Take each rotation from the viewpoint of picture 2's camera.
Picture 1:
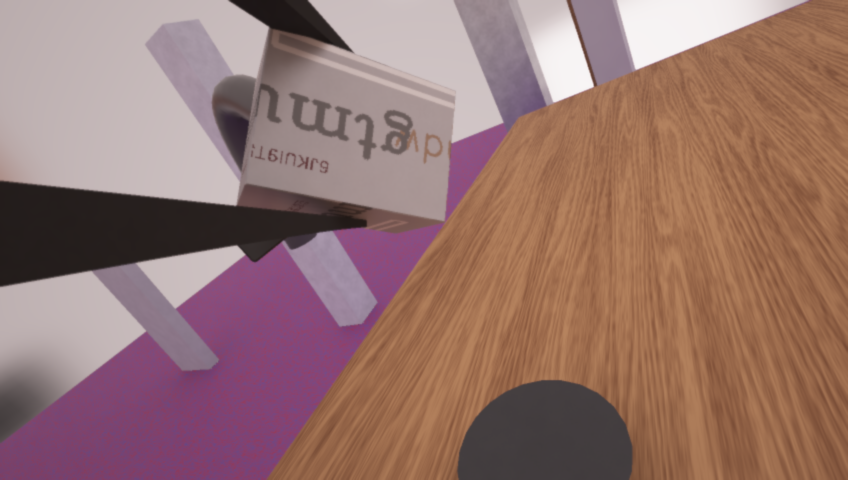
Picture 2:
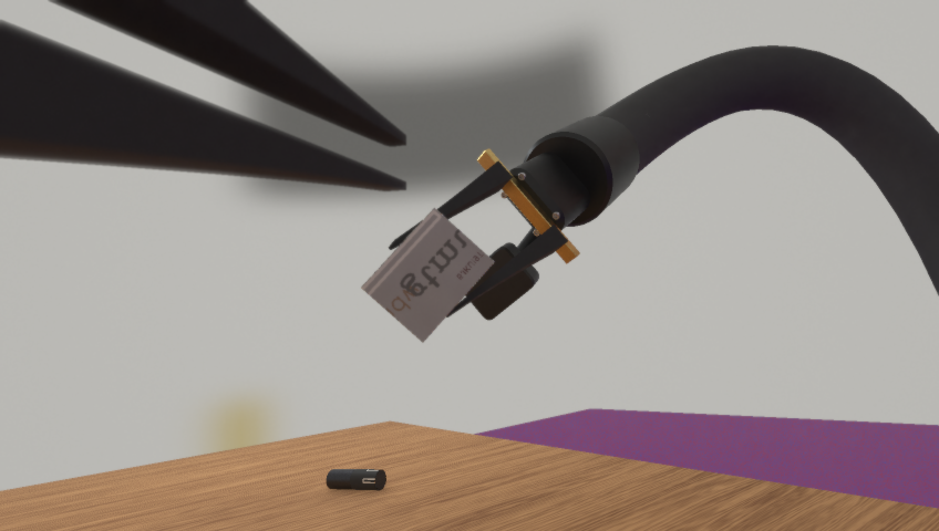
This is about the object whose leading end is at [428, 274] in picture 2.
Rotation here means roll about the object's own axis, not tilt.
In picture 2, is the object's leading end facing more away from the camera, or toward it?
toward
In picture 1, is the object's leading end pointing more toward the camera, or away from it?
away
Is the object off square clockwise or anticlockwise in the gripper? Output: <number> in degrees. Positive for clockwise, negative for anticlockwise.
-8
